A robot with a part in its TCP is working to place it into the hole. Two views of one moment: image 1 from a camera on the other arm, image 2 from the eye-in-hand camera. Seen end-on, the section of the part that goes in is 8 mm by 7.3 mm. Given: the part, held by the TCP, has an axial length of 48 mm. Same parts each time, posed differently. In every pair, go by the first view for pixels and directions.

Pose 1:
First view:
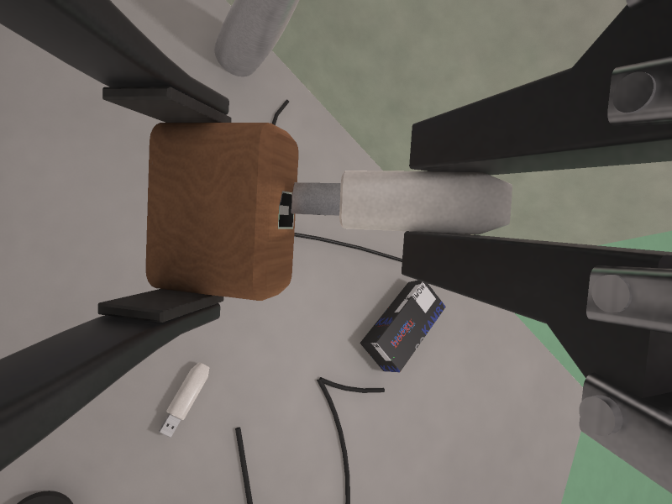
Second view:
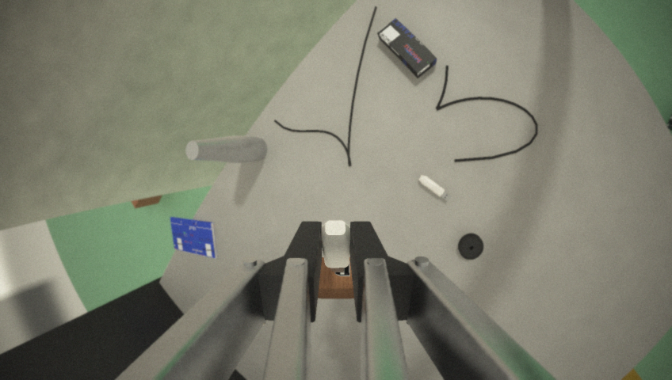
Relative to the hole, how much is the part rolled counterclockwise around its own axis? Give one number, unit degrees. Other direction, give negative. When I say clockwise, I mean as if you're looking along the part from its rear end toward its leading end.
0

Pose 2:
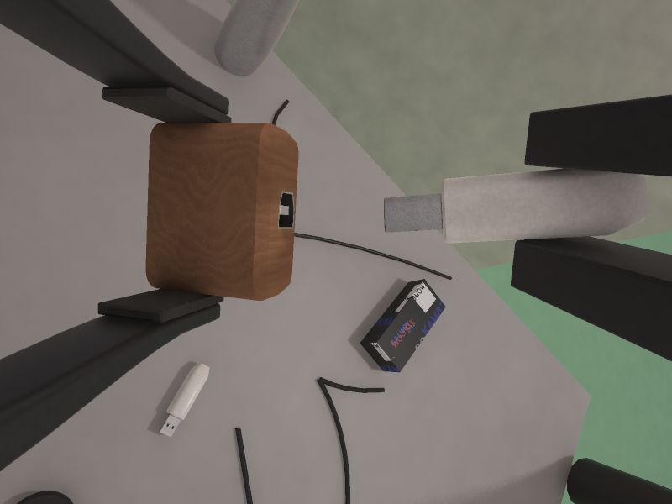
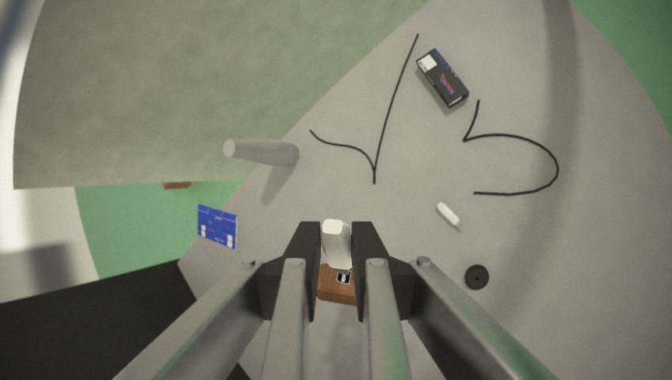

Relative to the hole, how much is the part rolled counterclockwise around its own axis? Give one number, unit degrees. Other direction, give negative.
0

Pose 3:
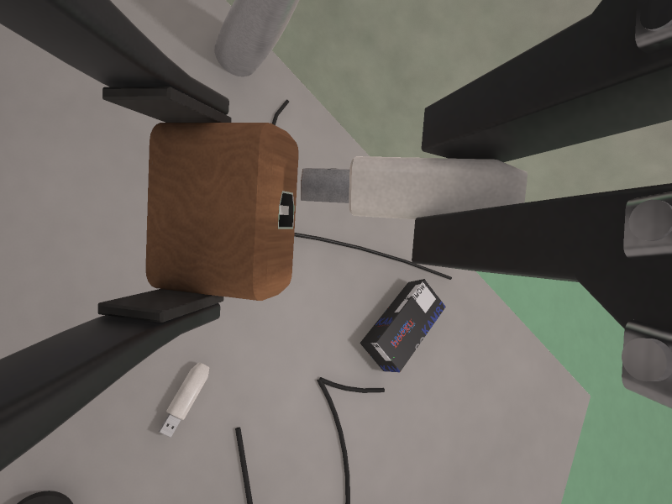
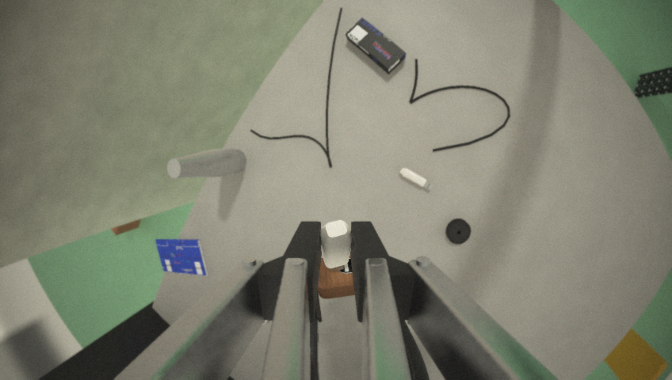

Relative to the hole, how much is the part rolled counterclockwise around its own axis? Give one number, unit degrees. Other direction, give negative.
8
